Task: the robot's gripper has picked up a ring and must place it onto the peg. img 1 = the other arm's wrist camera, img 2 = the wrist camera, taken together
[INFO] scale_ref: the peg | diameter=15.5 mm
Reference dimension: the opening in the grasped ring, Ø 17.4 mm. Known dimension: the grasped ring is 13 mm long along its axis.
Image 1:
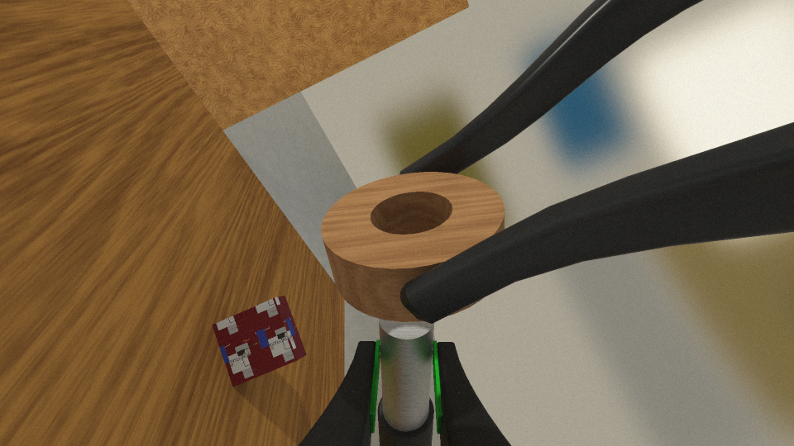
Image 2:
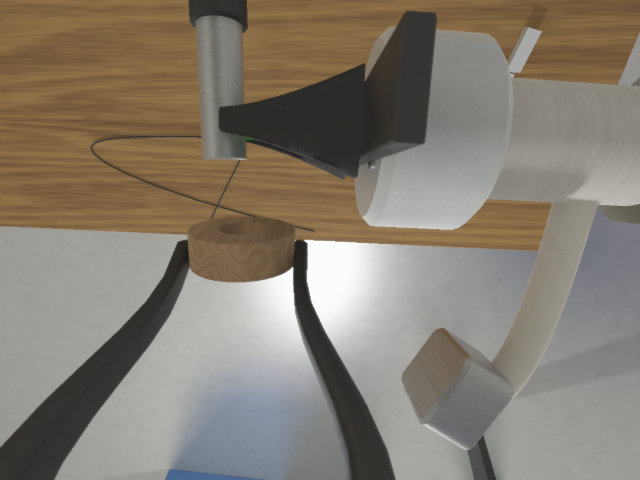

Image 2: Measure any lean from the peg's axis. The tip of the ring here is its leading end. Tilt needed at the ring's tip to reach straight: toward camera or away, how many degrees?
Away, 8°
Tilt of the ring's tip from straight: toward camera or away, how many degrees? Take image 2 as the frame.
Toward, 8°
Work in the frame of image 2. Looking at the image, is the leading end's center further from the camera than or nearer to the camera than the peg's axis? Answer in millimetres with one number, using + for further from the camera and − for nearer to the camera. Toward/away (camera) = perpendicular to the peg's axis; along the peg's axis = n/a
-4
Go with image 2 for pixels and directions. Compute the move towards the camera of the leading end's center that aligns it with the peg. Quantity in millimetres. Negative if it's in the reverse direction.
-4
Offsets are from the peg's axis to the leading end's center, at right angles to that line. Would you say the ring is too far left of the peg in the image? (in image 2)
No
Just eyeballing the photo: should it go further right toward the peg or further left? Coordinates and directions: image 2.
It should go further left.
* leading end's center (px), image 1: [418, 260]
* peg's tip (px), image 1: [406, 317]
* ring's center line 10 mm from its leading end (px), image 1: [412, 223]
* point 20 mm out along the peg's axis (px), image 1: [407, 260]
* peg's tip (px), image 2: [224, 158]
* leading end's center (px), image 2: [243, 228]
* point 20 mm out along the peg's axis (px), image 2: [227, 214]
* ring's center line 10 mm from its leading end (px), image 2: [243, 254]
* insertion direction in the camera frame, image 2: [0.00, -0.99, -0.16]
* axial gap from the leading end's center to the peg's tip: 25 mm
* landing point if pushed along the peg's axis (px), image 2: [240, 158]
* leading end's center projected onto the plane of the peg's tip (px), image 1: [415, 334]
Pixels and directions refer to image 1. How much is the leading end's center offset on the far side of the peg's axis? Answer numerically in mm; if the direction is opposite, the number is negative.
-6
